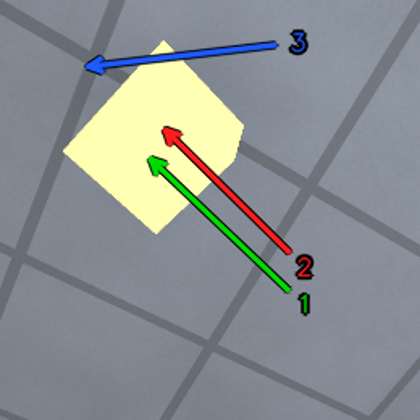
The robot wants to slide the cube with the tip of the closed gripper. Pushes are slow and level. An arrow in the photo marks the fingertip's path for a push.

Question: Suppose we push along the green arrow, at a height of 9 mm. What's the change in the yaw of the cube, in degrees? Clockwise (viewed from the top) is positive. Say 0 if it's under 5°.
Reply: 44
